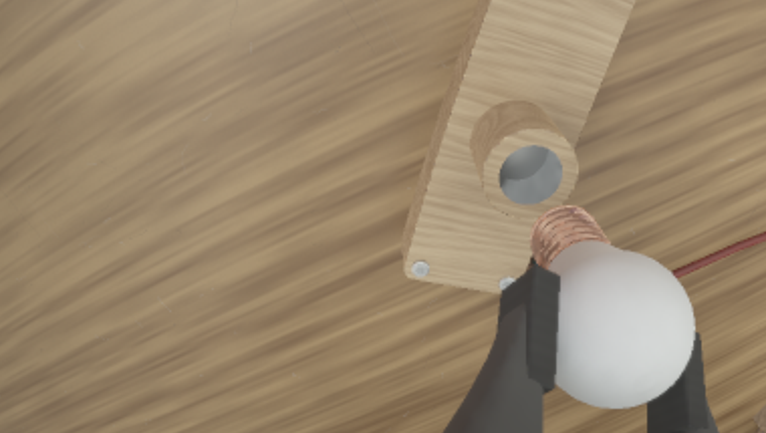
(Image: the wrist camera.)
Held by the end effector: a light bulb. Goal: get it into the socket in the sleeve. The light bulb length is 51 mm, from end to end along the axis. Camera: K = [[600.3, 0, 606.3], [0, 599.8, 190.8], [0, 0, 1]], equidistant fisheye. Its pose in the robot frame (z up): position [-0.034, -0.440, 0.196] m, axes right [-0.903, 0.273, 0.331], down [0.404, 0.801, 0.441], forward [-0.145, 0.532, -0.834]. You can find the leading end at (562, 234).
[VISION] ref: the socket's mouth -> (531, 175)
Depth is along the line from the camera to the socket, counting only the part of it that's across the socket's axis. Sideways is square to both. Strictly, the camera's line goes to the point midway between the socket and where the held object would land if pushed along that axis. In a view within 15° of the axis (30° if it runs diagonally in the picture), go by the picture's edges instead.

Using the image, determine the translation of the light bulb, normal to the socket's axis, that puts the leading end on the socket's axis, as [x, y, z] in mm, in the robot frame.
[0.0, 0.0, 0.0]

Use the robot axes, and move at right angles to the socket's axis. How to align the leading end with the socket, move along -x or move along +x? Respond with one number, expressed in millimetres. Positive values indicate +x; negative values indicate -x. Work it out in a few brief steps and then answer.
Move right ≈ 0.0 mm, along [-1.00, -0.09, 0.00]
Move farther from the camera ≈ 0.0 mm, along [-0.09, 1.00, 0.00]
x: 0.0 × -1.0 + 0.0 × -0.09 = 0.0 mm
So: 0.0

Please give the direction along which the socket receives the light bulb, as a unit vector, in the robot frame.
[0.00, 0.00, -1.00]

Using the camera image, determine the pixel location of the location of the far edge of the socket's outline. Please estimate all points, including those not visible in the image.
(544, 200)

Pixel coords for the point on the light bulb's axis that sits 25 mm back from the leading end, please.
(596, 296)

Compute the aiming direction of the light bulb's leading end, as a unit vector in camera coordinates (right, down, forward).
[-0.33, -0.44, 0.83]

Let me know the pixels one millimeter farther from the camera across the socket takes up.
3.1

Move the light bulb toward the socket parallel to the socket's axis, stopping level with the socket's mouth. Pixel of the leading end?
(531, 175)

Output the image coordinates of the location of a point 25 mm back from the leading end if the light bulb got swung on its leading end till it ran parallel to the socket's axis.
(596, 296)

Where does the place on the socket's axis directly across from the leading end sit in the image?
(562, 234)
